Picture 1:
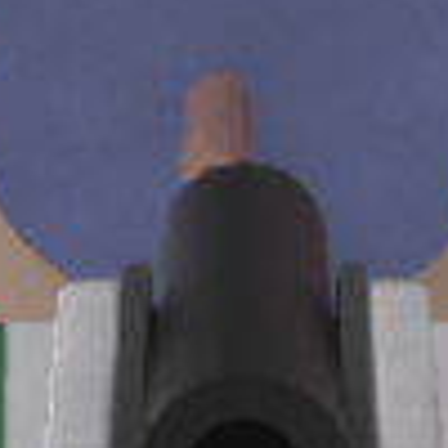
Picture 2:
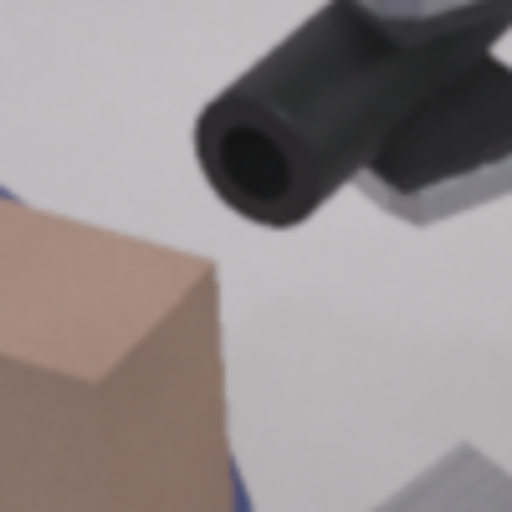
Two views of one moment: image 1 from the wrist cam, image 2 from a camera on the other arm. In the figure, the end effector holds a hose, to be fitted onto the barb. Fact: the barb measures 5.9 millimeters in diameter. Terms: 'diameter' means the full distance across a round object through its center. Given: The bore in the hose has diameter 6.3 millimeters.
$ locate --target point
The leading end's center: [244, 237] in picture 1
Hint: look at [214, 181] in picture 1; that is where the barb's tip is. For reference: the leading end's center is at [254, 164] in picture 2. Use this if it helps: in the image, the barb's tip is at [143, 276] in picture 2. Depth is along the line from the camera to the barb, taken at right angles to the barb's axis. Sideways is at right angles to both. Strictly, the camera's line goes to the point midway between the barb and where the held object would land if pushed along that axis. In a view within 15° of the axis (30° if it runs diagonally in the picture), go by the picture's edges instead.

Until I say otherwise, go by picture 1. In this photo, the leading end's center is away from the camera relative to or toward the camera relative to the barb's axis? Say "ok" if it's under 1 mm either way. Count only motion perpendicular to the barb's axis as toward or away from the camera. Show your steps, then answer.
Picture 1: leading end at [244, 237], barb at [214, 181]
Picture 2: leading end at [254, 164], barb at [143, 276]
Let g be the gap along the axis, d the offset away from picture 1's camera, and s the offset to the right in picture 1
s ≈ 2.4 mm
In picture 1 it looks 3.8 mm out along the axis: 0.31 g + 0.95 d - 0.02 s = 3.8
In picture 2 it looks 11.8 mm out along the axis: 0.73 g + 0.44 d - 0.52 s = 11.8
Solving: g = 19.2 mm, d = -2.2 mm
Final answer: Toward
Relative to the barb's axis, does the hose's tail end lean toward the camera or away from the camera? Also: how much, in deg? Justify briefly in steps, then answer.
Leading end at [244, 237]
30 mm back along its center line: [244, 443]
If it were straight, that would be at [244, 417]
The difference has a component of 25.6 px away from the camera
At about 16.29 px/mm, that's 25.6 / 16.29 = 1.6 mm
Its tail end leans asin(1.6 / 30) = 3° that way, so its leading end points toward the camera
Final answer: Away, 3°
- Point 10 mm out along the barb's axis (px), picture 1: [212, 222]
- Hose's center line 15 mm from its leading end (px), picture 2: [357, 72]
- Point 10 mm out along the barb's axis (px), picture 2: [215, 204]
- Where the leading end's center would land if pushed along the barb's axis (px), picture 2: [120, 298]
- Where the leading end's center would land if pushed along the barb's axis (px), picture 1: [244, 156]
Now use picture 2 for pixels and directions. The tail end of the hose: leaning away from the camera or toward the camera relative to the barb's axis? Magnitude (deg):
Toward, 2°
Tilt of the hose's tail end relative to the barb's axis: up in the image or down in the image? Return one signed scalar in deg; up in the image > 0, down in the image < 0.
-2
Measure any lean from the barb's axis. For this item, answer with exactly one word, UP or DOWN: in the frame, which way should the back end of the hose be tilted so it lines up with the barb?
UP
